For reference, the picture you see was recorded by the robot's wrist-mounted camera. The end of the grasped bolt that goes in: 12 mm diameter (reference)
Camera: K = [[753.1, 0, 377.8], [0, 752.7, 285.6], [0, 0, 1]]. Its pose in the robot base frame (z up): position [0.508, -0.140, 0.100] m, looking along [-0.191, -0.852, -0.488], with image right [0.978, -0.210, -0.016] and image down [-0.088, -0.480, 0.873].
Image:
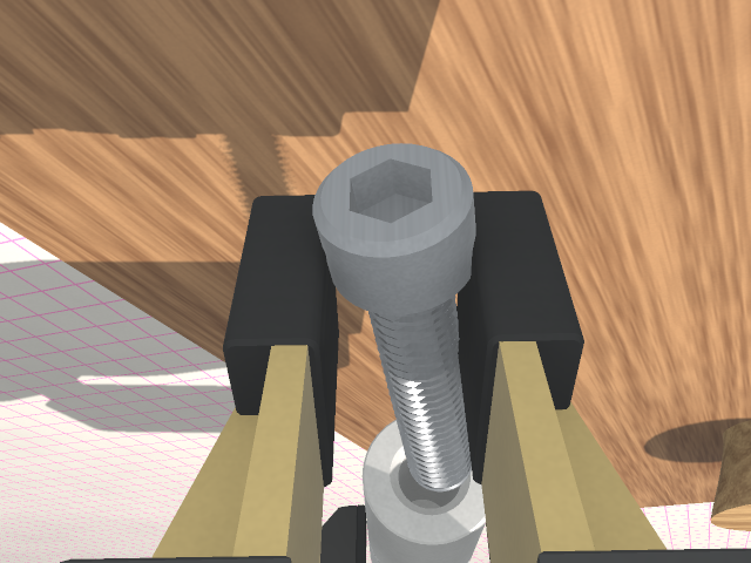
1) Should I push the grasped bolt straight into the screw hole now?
No. Tilt the grasped bolt's back end 9.2 deg to the right and 6.9 deg nearer to the camera, pivoting on its leading end. Shift the grasped bolt 1.7 mm to the left and 1.2 mm further from the camera. Then push it straight in.
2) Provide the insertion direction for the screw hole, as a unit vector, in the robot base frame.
[-0.20, -0.98, 0.04]
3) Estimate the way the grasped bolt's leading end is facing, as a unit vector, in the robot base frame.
[-0.06, -0.98, 0.19]
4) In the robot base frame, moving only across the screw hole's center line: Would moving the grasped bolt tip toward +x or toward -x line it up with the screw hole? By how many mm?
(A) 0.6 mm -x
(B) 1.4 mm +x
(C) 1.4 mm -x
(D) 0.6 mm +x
C
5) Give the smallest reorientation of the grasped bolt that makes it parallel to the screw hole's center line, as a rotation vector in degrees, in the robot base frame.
[8, -2, -8]
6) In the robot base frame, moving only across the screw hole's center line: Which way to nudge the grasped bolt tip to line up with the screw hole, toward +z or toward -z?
-z
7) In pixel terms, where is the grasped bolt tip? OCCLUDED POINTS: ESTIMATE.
(441, 462)
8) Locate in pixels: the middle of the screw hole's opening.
(430, 474)
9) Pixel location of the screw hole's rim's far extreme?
(435, 444)
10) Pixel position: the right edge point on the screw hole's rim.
(461, 480)
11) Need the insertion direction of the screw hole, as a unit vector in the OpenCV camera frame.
[0.01, 0.53, 0.85]
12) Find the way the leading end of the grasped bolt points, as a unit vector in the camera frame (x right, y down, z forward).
[0.15, 0.64, 0.75]
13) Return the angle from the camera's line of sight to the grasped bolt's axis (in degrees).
27.2 deg
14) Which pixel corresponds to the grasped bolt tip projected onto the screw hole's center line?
(432, 454)
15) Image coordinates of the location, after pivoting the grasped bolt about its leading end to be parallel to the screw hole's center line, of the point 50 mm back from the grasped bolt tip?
(463, 332)
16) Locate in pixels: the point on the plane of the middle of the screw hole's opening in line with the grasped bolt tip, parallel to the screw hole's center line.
(437, 482)
